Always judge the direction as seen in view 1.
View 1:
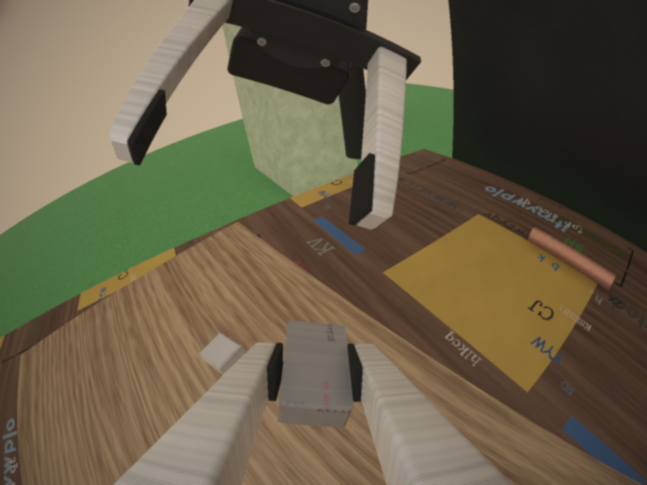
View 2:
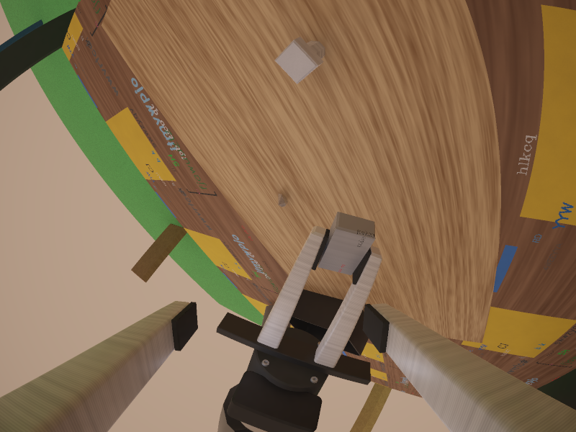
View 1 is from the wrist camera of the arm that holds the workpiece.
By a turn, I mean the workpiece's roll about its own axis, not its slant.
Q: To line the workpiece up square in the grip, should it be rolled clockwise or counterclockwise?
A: Counterclockwise

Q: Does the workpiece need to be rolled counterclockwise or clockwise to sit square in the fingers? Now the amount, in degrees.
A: 7° counterclockwise
